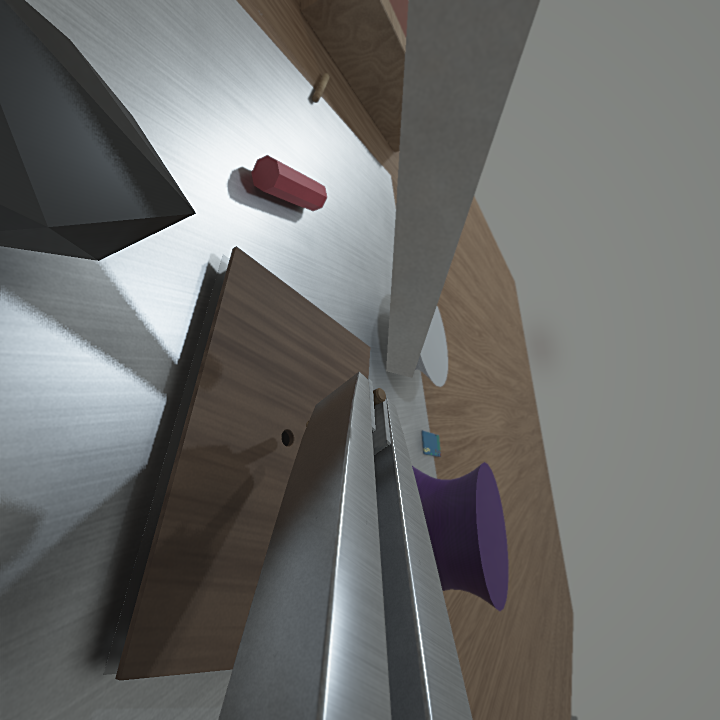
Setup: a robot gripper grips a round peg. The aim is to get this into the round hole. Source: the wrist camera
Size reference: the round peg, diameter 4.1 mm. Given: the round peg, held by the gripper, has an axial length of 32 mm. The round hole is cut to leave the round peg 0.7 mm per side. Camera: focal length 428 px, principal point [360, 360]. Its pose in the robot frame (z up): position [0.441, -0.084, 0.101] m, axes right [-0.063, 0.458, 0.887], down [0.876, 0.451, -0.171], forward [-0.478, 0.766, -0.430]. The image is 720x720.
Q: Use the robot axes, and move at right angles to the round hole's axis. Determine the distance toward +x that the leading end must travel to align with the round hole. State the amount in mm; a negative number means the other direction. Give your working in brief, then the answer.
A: Move toward the bottom of the picture ≈ 2.1 mm, along [0.90, 0.42, 0.07]
Move away from the viewer ≈ -1.5 mm, along [-0.43, 0.89, 0.15]
x: 2.1 × 0.9 + -1.5 × -0.43 = 2.5 mm
Answer: +2.5
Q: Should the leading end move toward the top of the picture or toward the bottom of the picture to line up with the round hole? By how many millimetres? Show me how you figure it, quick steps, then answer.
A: Leading end at [310, 427], round hole at [287, 438]
Gap along the axis ≈ 9.3 mm
Pushed straight in, it lands at [289, 431]
Its miss has a component of 6.2 px toward the top of the picture
Scale that way ≈ 3.0 px/mm
Offset = 6.2 / 3.0 = 2.1 mm
Answer: 2.1 mm down
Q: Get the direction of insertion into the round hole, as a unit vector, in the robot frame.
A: [0.00, 0.16, -0.99]
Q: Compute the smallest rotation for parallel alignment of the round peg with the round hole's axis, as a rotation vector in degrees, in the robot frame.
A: [-9, 5, 1]
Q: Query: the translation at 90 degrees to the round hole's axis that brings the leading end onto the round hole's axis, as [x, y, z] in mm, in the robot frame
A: [2.5, -0.4, -0.1]
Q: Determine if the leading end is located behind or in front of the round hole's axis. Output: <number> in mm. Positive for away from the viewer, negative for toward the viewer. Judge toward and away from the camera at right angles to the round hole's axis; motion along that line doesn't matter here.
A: +1.5
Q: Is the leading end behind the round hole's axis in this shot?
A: Yes
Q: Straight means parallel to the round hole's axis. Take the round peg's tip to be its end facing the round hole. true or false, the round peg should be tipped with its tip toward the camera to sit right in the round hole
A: true
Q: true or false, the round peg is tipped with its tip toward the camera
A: false
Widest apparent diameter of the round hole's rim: 17 px
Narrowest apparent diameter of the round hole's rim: 12 px
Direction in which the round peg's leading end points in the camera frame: [-0.70, 0.38, 0.60]
